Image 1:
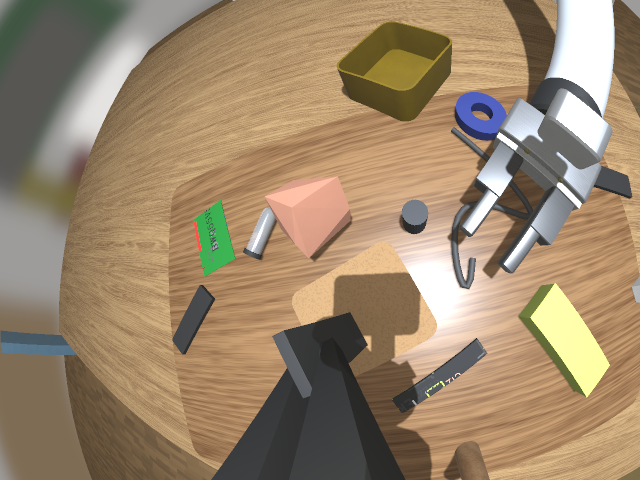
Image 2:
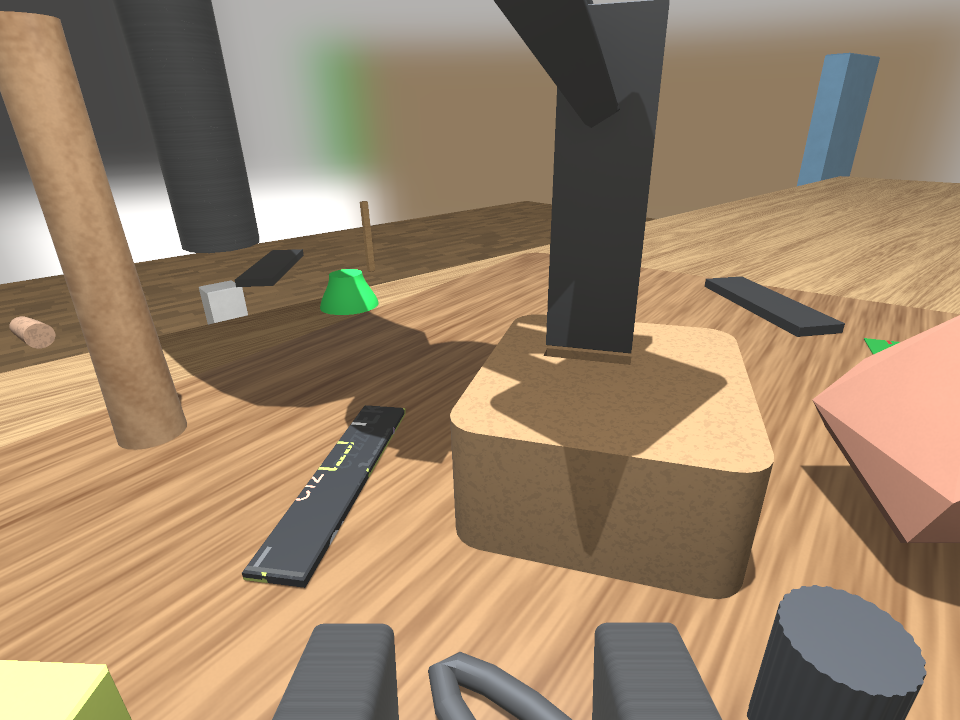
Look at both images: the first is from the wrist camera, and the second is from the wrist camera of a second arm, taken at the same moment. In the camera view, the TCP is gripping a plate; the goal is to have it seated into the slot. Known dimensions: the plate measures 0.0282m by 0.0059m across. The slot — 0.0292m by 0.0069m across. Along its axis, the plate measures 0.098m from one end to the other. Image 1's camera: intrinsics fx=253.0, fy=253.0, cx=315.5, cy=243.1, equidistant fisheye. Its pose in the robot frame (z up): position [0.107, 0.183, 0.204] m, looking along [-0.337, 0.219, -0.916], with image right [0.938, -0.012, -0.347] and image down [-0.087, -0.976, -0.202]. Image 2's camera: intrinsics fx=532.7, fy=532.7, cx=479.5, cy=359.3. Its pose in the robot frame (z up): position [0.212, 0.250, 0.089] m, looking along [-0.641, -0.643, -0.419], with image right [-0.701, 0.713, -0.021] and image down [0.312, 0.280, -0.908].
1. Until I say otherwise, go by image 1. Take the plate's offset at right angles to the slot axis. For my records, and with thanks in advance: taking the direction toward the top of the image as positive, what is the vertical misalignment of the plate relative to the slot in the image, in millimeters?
+1.0 mm
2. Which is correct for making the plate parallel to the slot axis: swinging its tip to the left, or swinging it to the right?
Left
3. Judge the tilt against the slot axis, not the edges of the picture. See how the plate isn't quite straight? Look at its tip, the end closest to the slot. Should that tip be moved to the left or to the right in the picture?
Left
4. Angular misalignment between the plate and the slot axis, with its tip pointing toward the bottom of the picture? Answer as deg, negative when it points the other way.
-1
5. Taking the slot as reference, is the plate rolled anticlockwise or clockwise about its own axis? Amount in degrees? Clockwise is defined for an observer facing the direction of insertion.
0 degrees
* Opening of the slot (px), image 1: x=355, y=330
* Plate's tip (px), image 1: x=355, y=330
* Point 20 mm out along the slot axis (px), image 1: x=349, y=334
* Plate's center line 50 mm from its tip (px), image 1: x=333, y=343
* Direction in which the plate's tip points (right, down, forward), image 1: [0.39, 0.18, 0.90]
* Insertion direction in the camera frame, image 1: [0.35, 0.20, 0.92]
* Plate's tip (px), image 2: x=588, y=346
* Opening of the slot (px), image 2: x=587, y=356
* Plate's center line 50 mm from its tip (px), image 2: x=600, y=192
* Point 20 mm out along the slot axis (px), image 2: x=591, y=300
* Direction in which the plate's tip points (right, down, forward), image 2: [0.01, 0.93, 0.37]
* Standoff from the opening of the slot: 4.3 mm
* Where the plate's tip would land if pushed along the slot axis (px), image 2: x=587, y=357
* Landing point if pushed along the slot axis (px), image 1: x=356, y=329
